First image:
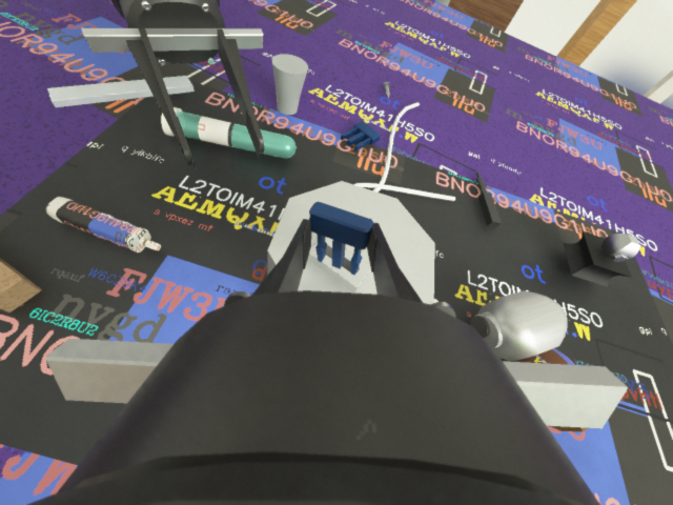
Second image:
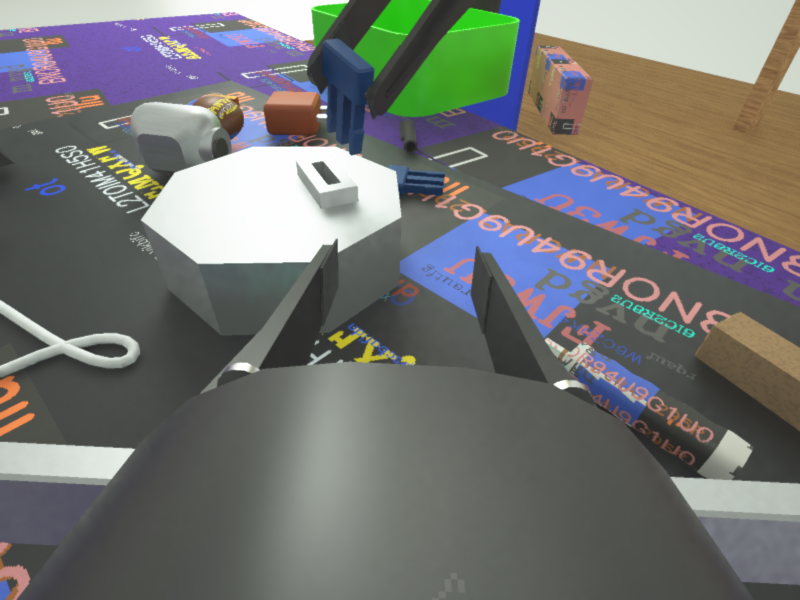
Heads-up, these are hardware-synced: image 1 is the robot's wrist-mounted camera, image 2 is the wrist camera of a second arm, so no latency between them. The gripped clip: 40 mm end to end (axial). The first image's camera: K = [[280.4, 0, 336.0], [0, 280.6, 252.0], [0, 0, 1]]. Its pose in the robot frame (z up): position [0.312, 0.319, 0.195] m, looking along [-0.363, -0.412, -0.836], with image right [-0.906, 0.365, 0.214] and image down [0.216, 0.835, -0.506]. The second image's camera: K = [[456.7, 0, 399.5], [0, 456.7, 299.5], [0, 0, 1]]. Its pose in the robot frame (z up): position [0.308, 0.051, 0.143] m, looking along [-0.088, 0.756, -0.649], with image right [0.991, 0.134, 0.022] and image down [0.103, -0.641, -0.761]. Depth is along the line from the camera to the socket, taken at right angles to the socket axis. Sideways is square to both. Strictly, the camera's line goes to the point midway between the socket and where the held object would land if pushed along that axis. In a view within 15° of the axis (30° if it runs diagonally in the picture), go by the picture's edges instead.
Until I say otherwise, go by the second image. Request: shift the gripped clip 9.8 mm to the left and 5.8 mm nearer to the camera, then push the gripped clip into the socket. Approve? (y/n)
No. Tilt the gripped clip's back end 5° to the left and 11° further from the camera, pivoting on its leading end. Roll it 10° clockwise, as seen from its back end. Then make that move, and slide it straight in.
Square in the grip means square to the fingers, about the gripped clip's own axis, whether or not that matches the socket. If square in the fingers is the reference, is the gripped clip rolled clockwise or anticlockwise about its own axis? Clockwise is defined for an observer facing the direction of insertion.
clockwise
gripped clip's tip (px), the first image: [338, 264]
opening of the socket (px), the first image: [340, 259]
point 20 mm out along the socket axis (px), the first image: [348, 242]
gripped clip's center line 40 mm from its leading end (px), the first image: [340, 215]
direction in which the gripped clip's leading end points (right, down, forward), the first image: [-0.03, 0.59, 0.81]
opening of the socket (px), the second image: [325, 172]
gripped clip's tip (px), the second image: [343, 141]
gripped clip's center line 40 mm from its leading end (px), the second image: [348, 53]
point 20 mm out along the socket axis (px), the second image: [321, 130]
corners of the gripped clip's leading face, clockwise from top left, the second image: [326, 130], [336, 128], [361, 153], [351, 156]
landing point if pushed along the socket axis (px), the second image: [345, 166]
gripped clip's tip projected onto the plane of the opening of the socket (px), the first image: [333, 273]
